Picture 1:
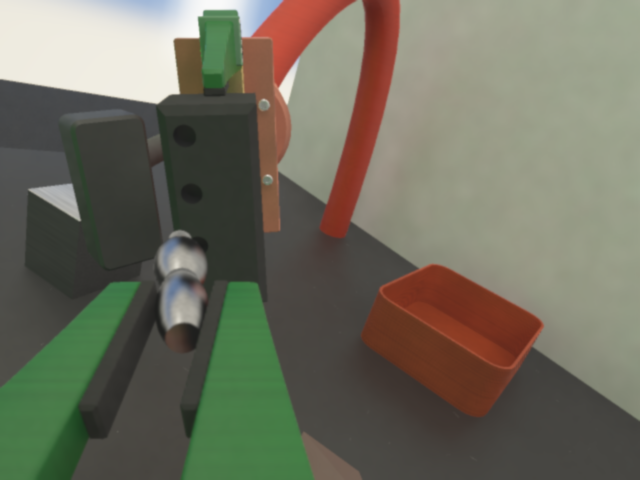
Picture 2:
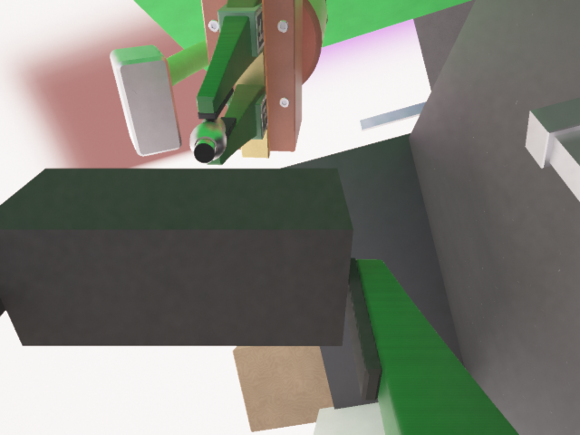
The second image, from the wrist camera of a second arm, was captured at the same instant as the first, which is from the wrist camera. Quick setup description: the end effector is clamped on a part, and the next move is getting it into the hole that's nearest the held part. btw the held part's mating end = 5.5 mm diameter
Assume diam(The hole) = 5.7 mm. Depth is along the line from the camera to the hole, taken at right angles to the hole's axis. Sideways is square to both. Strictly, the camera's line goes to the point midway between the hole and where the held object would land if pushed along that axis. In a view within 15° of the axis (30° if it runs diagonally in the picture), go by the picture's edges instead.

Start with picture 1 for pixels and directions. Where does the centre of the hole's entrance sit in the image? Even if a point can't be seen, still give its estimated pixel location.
(191, 193)
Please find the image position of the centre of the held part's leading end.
(180, 241)
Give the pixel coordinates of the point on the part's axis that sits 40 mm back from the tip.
(182, 316)
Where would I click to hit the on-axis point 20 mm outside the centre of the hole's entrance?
(182, 220)
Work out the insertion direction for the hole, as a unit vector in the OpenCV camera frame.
[-0.13, -0.42, 0.90]
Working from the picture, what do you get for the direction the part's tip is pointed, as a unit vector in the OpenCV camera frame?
[-0.27, -0.32, 0.91]
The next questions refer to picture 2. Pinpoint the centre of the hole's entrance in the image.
(164, 192)
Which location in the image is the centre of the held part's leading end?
(204, 153)
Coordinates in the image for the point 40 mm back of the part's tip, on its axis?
(213, 127)
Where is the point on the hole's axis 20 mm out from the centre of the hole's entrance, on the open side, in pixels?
(184, 157)
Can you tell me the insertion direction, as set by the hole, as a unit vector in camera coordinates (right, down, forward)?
[0.00, 0.52, -0.85]
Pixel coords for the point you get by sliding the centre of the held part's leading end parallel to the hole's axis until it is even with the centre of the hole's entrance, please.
(188, 187)
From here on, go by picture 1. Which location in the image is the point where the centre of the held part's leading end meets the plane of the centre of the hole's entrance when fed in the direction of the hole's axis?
(189, 212)
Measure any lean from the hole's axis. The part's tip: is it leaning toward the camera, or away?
away
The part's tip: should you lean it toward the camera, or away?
toward
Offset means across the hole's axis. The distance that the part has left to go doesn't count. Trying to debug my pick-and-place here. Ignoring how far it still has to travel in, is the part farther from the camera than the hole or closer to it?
Farther
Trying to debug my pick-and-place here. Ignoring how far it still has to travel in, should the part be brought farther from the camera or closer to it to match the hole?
Closer
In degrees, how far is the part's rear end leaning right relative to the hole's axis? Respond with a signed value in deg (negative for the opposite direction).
+5
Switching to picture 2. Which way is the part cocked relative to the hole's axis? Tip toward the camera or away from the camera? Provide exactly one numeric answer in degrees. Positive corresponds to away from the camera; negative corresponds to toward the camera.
-10
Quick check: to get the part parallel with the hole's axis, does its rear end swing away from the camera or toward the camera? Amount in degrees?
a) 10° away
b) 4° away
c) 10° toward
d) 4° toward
c
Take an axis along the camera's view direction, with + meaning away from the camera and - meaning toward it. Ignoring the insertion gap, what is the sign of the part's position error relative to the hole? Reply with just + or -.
-
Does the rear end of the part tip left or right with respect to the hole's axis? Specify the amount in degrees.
left, 1°
